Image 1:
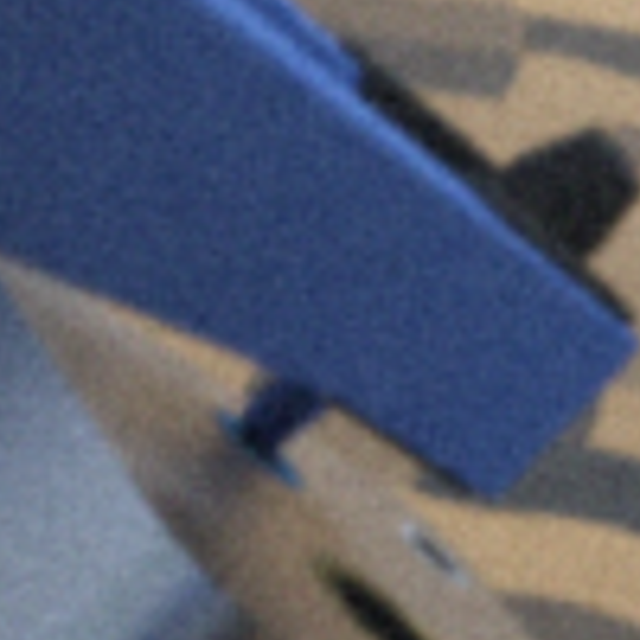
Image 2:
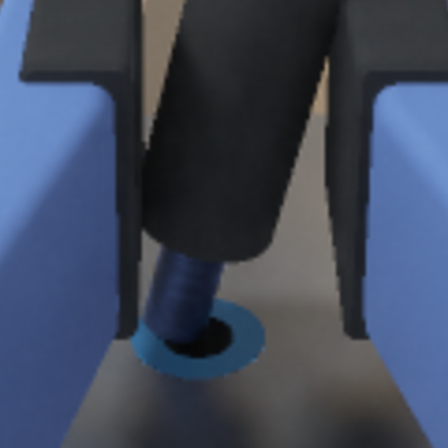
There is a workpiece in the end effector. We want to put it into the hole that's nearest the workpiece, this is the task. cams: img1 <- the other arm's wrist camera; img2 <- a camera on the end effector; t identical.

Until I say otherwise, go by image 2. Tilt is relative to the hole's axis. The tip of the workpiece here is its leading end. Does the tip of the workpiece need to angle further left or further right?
Further right
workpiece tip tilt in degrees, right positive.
-14
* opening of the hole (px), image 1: [259, 449]
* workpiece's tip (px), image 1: [254, 431]
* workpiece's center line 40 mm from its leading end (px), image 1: [589, 180]
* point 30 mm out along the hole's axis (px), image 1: [473, 210]
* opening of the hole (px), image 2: [198, 336]
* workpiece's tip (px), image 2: [171, 329]
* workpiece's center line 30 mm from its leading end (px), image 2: [260, 13]
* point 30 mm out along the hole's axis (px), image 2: [193, 14]
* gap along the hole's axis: 1 mm
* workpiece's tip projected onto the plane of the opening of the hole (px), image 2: [172, 335]
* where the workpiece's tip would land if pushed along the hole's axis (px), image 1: [250, 436]
